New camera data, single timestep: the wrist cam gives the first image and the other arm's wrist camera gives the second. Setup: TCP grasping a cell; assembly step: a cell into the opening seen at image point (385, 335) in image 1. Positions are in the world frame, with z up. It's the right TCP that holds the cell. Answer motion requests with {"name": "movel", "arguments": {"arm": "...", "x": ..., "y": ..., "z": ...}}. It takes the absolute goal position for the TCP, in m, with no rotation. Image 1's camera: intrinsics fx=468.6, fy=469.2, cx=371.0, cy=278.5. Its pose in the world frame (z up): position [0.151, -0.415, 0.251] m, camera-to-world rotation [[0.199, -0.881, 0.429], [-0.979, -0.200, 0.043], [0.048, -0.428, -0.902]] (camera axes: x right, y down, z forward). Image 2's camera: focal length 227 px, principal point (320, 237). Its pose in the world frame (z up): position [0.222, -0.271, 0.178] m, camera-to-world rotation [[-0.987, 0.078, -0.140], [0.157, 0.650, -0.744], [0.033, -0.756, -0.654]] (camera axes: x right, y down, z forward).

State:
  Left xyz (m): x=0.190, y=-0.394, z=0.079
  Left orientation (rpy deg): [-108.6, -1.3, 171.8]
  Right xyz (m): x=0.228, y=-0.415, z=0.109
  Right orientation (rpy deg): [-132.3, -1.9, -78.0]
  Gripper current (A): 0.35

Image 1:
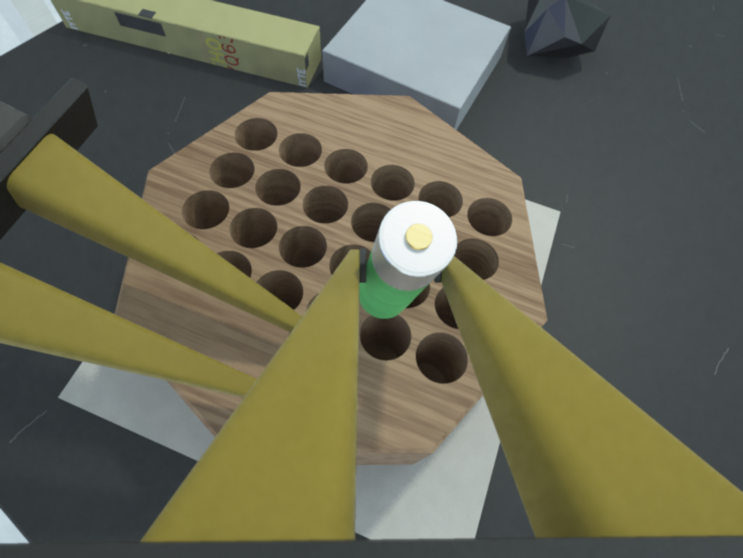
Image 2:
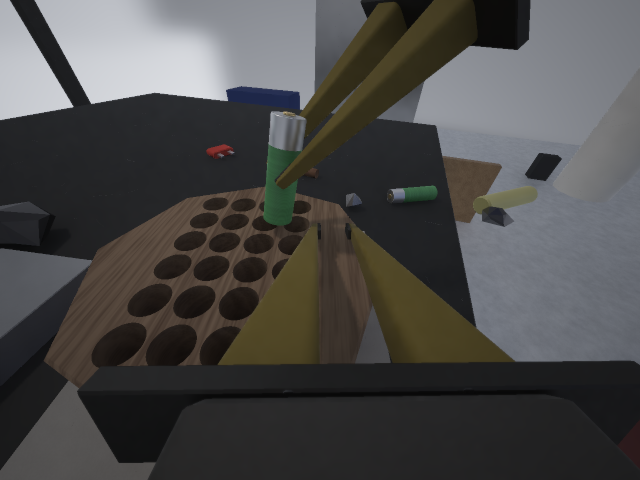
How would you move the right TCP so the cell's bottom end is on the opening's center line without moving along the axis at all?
{"name": "movel", "arguments": {"arm": "right", "x": 0.214, "y": -0.419, "z": 0.109}}
